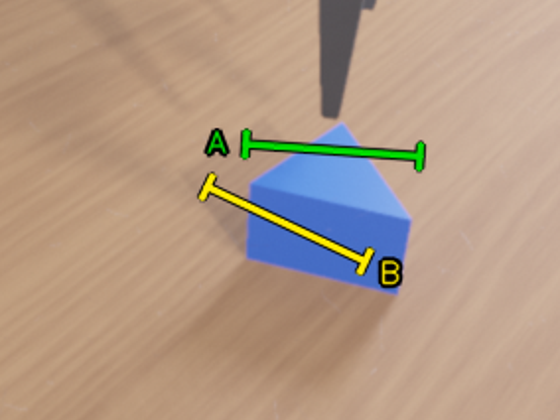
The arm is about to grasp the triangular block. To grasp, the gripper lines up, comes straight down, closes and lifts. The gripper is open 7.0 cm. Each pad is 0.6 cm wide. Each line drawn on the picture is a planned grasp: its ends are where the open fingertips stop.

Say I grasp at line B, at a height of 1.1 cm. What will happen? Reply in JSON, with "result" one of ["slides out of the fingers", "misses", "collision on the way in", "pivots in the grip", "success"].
{"result": "collision on the way in"}
